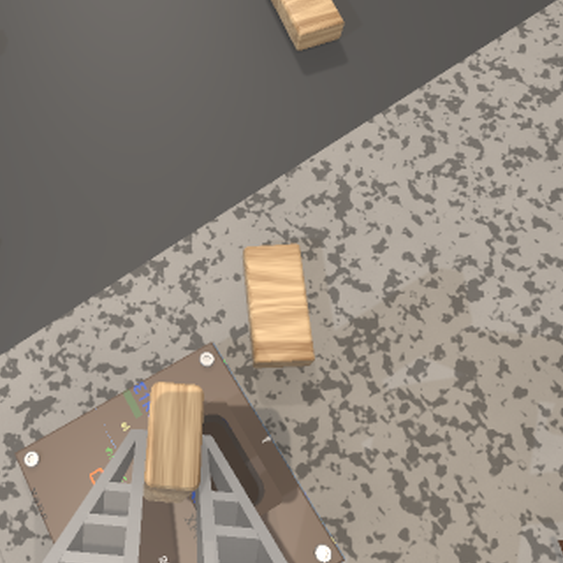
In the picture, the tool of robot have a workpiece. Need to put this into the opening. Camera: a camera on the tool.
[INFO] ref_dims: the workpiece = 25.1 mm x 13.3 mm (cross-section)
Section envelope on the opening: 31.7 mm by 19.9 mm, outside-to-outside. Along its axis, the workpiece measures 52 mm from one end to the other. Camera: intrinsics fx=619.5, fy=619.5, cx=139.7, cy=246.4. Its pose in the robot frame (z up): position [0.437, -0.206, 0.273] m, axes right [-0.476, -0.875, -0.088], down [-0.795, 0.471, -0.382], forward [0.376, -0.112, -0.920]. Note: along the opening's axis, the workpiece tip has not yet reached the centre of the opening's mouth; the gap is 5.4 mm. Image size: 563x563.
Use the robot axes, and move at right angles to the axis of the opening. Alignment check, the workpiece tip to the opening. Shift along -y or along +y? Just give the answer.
-y

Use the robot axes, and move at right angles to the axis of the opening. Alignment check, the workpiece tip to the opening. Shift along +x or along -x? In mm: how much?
-x, 9.6 mm

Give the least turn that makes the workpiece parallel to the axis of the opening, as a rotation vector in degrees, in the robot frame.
[-6, 0, 0]

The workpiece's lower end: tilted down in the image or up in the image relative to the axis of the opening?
Down

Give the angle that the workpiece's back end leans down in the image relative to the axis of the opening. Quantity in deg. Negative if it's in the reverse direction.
-3

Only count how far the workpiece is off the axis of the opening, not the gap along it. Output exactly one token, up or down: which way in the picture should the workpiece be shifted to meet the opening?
down

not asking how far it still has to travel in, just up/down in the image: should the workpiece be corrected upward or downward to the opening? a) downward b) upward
a

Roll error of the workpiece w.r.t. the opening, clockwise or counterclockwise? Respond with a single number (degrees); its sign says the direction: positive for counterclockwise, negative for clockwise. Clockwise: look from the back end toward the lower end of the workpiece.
-33

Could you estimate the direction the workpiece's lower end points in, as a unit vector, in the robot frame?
[0.00, 0.11, -0.99]

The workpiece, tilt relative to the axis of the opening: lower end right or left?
Left

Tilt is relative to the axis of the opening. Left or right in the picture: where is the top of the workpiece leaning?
Right

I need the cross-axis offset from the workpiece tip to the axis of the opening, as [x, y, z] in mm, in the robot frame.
[-9.6, -13.7, 0.0]

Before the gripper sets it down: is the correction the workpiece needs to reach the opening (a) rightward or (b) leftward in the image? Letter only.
a

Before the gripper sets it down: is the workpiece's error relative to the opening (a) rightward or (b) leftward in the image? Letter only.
b
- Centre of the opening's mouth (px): (218, 466)
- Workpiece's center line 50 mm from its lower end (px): (174, 435)
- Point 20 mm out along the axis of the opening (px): (220, 462)
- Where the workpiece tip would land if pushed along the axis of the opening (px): (166, 460)
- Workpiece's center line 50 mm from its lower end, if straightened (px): (155, 446)
